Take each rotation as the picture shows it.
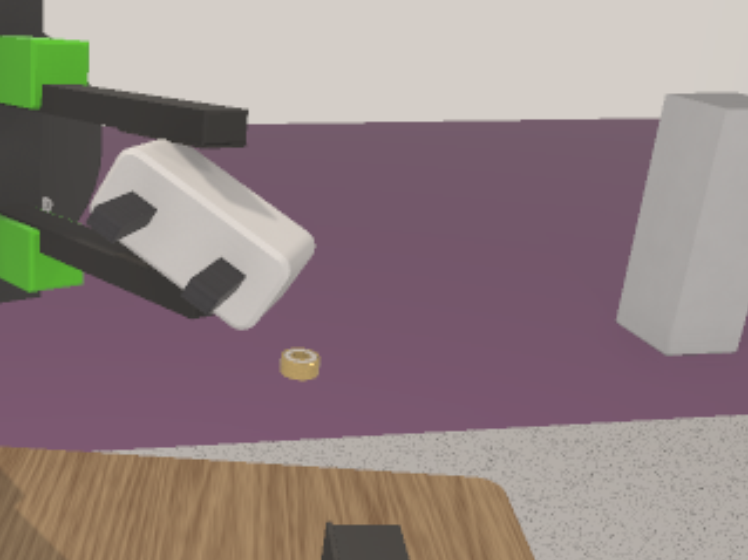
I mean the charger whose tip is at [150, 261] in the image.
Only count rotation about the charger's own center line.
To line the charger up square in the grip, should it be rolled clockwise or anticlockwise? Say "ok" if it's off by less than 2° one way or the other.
Anticlockwise
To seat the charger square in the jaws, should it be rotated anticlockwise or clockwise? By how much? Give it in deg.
29.8° anticlockwise
